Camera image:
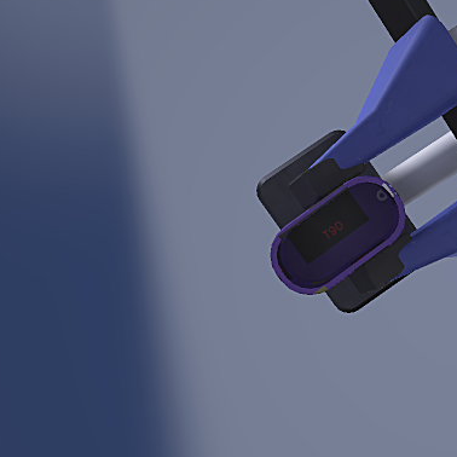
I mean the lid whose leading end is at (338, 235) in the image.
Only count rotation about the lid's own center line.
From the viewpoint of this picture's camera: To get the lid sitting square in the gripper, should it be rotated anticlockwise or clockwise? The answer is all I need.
clockwise
